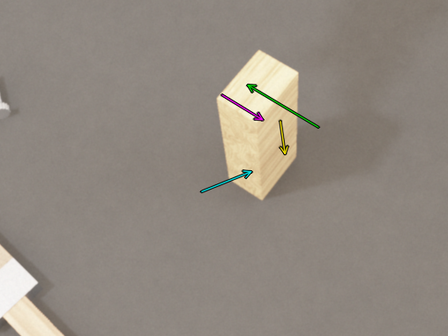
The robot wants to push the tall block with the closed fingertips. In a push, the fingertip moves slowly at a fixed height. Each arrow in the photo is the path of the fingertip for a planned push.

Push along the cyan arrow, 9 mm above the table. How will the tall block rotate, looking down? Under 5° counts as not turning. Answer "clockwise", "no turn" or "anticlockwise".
no turn
